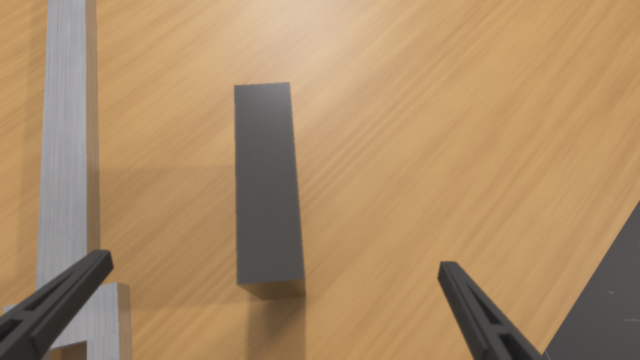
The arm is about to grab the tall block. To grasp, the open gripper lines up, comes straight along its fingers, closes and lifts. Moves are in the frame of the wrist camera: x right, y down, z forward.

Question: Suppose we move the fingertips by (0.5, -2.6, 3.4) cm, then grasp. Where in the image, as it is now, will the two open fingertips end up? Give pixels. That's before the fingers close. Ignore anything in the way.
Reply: (169, 178) and (423, 188)

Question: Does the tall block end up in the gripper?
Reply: Yes.
